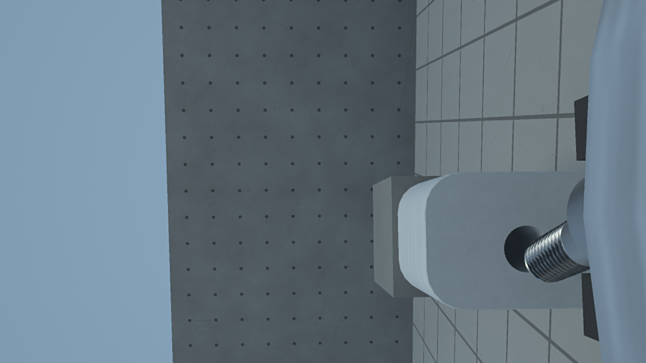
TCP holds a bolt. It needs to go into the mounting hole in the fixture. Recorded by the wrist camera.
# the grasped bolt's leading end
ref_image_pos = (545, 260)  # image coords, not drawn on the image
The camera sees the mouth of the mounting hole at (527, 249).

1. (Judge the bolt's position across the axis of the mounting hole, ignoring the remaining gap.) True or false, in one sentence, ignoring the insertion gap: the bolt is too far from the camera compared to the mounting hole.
False, it is not too far from the camera.

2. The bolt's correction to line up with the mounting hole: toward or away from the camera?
Away

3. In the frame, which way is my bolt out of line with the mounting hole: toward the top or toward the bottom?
bottom

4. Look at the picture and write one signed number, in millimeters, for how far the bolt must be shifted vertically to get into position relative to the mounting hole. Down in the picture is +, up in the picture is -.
-2 mm

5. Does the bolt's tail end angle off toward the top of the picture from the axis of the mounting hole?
Yes

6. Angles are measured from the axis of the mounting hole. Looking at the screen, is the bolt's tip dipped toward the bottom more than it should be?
Yes
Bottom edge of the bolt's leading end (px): (545, 282)
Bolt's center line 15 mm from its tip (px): (578, 244)
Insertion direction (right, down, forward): [-0.04, 0.07, 1.00]
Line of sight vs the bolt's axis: 27 deg
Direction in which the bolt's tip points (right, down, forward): [-0.04, 0.34, 0.94]
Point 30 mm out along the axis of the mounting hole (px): (591, 257)
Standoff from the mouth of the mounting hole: 14 mm
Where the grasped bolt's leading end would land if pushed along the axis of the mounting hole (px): (521, 256)
